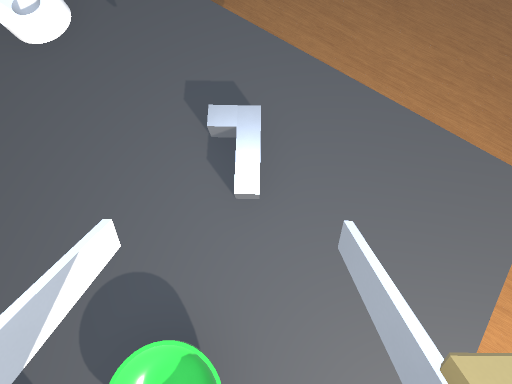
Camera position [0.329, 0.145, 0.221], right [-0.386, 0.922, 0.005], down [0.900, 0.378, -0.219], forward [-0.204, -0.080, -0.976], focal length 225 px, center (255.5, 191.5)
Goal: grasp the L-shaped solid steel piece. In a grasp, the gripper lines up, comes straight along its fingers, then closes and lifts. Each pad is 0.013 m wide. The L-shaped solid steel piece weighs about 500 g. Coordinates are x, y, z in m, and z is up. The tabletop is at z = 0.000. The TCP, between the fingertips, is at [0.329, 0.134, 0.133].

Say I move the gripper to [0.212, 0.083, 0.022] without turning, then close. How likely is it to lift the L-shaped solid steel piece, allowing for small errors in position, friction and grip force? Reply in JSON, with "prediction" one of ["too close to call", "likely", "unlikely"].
{"prediction": "too close to call"}

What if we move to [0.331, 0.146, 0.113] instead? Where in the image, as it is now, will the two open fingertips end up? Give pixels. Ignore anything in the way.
[160, 247] and [345, 248]

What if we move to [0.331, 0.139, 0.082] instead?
[172, 240] and [314, 241]
